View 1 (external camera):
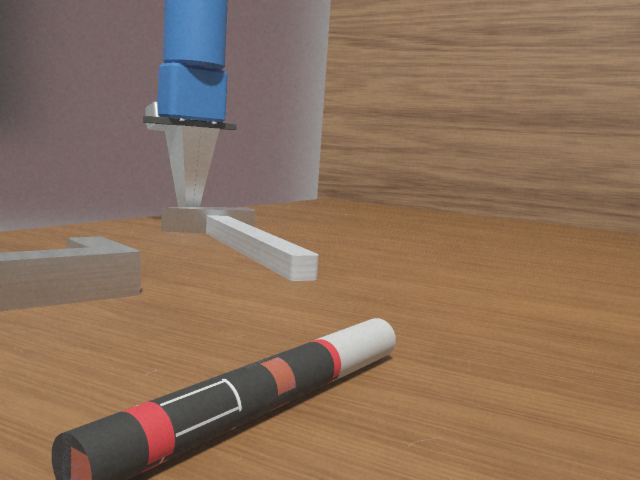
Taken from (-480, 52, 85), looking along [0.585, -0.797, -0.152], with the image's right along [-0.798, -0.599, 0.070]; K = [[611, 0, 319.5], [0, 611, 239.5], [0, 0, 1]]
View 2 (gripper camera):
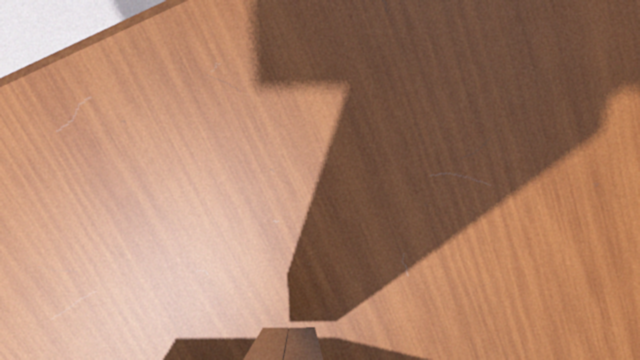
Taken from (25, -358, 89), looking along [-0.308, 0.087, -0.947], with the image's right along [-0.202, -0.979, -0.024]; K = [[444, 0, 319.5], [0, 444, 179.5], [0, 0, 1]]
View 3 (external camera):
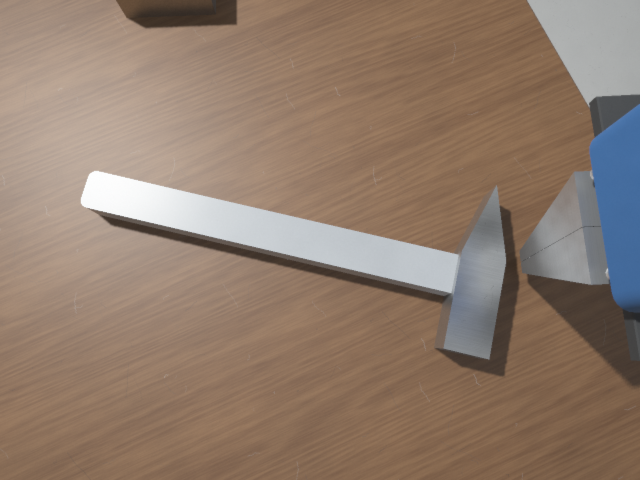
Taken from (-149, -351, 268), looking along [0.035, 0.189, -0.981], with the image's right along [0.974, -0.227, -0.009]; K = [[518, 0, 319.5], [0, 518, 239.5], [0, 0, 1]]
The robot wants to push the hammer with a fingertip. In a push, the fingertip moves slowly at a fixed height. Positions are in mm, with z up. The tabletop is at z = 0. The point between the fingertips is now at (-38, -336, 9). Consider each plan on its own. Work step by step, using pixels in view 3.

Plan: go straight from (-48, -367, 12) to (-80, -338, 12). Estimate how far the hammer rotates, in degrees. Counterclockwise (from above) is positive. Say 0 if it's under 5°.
Center of mass: (445, 278)
Path: (534, 326) to (455, 283)
The line of the push goes through the center of mass.
That leaves almost no lever to turn it.
Answer: 0

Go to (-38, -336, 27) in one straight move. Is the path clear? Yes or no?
Path of the gripper's tip: (532, 261) to (547, 256)
Height above the table: 9 mm to 27 mm
Nothing is in the way.
Answer: Yes

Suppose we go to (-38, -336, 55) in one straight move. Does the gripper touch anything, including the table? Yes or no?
Path of the gripper's tip: (532, 261) to (576, 245)
Height above the table: 9 mm to 55 mm
Nothing is in the way.
Answer: No
